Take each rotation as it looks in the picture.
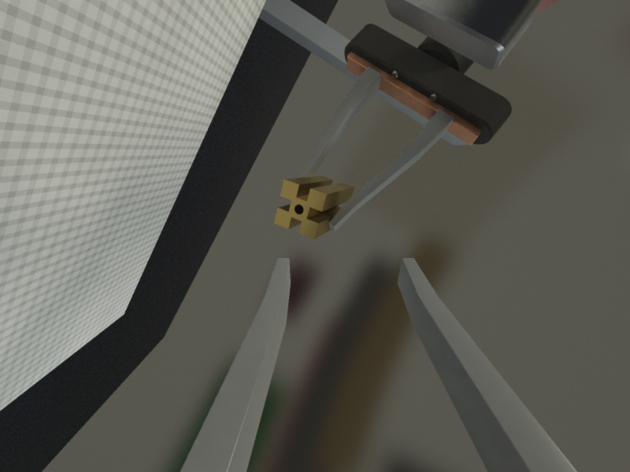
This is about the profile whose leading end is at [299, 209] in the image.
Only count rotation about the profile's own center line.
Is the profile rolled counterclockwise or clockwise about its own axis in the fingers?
counterclockwise
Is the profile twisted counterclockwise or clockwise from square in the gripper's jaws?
counterclockwise
